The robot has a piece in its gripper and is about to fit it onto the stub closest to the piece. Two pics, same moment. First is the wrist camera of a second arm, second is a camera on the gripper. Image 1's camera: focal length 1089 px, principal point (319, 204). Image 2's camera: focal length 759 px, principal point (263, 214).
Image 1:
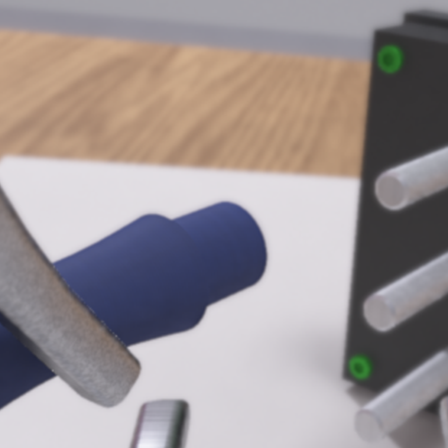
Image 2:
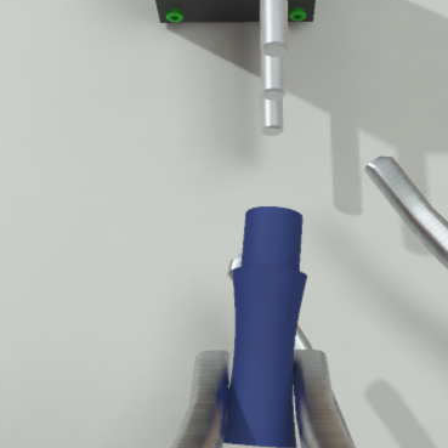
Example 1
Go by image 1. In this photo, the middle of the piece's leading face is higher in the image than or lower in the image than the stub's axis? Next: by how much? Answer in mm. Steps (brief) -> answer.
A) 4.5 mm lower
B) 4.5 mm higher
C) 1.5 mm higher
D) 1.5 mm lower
Leading end at (235, 244), stub at (390, 191)
Gap along the axis ≈ 39.9 mm
Pushed straight on, it lands at (387, 182)
Its miss has a component of 9.5 px up in the image
Scale that way ≈ 6.16 px/mm
Offset = 9.5 / 6.16 = 1.5 mm
=> C

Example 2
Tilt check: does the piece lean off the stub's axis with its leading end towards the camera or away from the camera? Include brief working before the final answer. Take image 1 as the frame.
If it were straight, the piece would be seen about 42° from end-on
It's seen about 48° from end-on
Its back end leans 48 - 42 = 6° away from the camera, so its leading end points towards the camera
=> towards
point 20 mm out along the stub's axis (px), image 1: (321, 220)
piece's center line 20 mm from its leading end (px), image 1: (120, 291)
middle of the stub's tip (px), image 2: (274, 51)
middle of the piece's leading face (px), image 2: (274, 214)
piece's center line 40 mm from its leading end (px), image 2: (259, 409)
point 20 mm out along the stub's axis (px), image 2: (276, 130)
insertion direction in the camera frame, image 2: [-0.01, -0.95, 0.32]
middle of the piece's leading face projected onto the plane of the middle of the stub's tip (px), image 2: (271, 48)

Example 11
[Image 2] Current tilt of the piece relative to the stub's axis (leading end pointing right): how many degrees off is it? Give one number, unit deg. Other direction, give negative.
5

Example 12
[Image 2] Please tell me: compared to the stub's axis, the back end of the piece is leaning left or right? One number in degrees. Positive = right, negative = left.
-5
